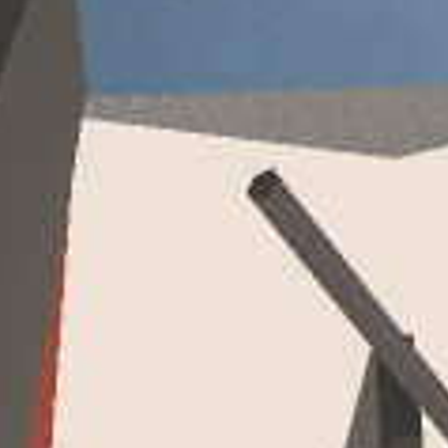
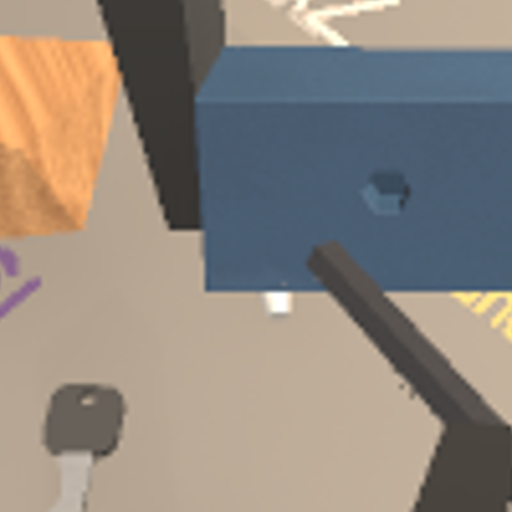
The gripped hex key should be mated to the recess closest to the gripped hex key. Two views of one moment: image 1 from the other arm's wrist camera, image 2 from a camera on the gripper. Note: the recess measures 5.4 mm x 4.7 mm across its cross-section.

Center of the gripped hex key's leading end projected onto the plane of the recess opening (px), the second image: [343, 187]
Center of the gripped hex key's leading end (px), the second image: [325, 258]
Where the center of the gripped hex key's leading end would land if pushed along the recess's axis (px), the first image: [254, 28]
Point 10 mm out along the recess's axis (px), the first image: [303, 100]
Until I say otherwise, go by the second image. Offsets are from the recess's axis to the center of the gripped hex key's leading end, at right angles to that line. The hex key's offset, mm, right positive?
-5.0 mm
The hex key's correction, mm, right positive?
5.0 mm
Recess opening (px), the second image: [386, 191]
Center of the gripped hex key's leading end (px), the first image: [262, 183]
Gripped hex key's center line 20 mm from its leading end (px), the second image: [409, 351]
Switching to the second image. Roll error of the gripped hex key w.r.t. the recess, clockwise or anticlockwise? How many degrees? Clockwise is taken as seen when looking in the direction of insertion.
Can't tell exactly from this view: somewhere between 7° clockwise and 26° anticlockwise. A closer look or another angle would help.
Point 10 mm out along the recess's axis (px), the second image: [381, 224]
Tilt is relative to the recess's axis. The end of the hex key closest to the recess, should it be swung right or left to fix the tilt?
It should be swung right.
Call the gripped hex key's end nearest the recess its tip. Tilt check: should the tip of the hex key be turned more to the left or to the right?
right
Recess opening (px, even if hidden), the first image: [300, 24]
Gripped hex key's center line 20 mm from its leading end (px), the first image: [345, 288]
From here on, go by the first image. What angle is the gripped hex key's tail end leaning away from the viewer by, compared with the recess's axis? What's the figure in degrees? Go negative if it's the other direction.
4
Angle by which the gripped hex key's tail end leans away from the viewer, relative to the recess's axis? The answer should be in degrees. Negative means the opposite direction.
4
